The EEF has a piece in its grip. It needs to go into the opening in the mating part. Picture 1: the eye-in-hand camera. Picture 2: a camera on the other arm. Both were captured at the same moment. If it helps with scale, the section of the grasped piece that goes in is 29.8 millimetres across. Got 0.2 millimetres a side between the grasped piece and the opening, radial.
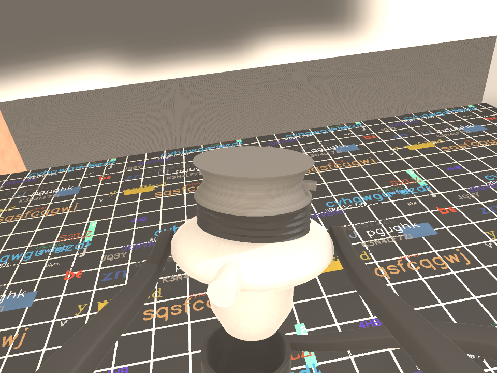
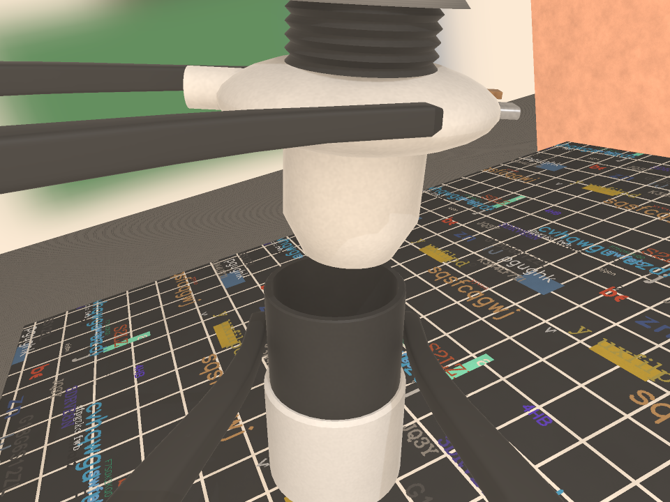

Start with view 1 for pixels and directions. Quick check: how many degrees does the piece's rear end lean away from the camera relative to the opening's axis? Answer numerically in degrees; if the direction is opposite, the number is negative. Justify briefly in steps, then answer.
If it were straight, the piece would be seen about 50° from end-on
It's seen about 52° from end-on
Its rear end leans 52 - 50 = 2° away from the camera, so its tip points towards the camera
Final answer: 2

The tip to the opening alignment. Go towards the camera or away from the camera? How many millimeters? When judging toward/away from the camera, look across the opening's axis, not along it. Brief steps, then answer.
View 1: tip at [251, 321], opening at [245, 348]
View 2: tip at [348, 247], opening at [335, 283]
Let g be the gap along the axis, d the offset away from view 1's camera, and s the offset to the right in view 1
s ≈ 2.3 mm
In view 1 it looks 9.1 mm out along the axis: 0.73 g + 0.69 d - 0.01 s = 9.1
In view 2 it looks 3.0 mm across the axis (right is positive): 0.96 d + 0.27 s = 3.0
Solving: g = 10.2 mm, d = 2.5 mm
Final answer: 2.5 mm towards

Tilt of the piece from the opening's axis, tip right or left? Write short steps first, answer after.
Tip at [251, 321]
50 mm back along its center line: [252, 194]
If it were straight, that would be at [247, 196]
The difference has a component of 5.3 px right
At about 3.06 px/mm, that's 5.3 / 3.06 = 1.7 mm
Its rear end leans asin(1.7 / 50) = 2° that way, so its tip points left
Final answer: Left

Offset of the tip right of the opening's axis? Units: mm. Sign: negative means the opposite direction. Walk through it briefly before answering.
Tip at [251, 321], opening at [245, 348]
Gap along the axis ≈ 10.1 mm
Pushed straight in, it lands at [251, 343]
Its miss has a component of 6.1 px right
Scale that way ≈ 2.66 px/mm
Offset = 6.1 / 2.66 = 2.3 mm
Final answer: 2.3

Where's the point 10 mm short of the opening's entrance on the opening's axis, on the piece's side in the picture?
[245, 326]

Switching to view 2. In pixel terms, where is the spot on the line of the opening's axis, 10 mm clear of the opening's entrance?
[335, 244]

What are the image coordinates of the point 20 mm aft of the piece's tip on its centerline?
[353, 161]

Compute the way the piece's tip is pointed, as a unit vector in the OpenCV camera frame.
[-0.05, 0.90, 0.44]

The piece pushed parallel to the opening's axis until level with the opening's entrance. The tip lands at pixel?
[347, 286]
